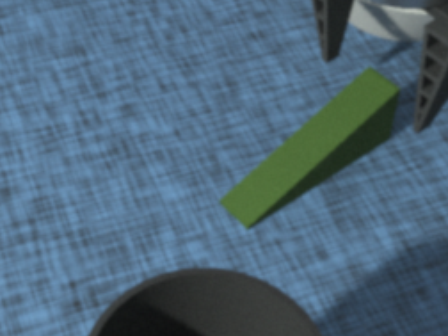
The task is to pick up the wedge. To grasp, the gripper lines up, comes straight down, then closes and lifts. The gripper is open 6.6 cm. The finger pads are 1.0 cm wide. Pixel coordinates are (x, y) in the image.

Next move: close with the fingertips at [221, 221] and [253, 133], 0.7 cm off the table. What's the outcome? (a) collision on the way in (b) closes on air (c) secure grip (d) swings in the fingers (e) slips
e
